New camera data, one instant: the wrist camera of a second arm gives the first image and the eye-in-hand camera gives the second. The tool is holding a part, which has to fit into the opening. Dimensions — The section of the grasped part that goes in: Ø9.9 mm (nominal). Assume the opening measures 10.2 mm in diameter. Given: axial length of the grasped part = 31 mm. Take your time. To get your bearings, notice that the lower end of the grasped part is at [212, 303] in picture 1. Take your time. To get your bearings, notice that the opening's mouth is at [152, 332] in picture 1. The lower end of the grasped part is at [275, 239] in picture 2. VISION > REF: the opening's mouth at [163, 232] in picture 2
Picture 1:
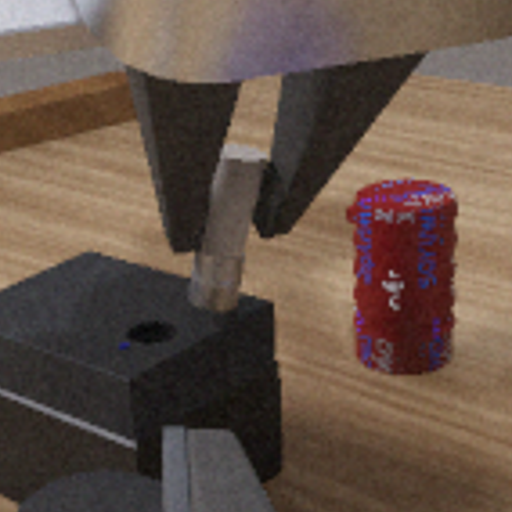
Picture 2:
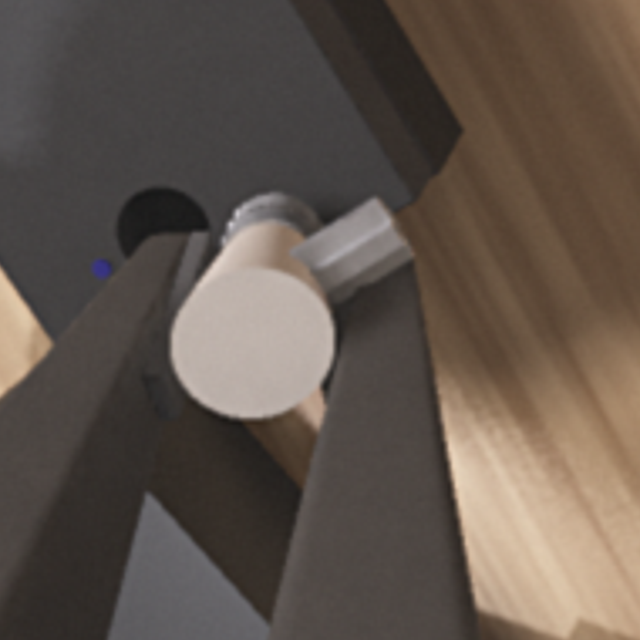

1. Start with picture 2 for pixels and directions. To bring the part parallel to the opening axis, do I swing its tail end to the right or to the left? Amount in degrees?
Left, 12 degrees
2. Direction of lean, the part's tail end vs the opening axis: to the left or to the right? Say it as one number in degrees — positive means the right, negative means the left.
12
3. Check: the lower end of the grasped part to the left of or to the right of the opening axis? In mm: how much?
Right, 13.0 mm
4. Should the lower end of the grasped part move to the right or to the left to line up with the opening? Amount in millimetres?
Left, 13.0 mm
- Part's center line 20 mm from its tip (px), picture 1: [227, 206]
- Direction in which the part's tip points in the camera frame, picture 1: [-0.11, 0.94, 0.34]
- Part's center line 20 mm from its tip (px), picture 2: [262, 300]
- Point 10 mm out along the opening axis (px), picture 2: [127, 261]
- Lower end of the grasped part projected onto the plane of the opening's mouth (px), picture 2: [284, 229]
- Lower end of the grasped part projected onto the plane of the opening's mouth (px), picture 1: [213, 319]
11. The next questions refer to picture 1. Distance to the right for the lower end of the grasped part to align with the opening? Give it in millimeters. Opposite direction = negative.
-12.3
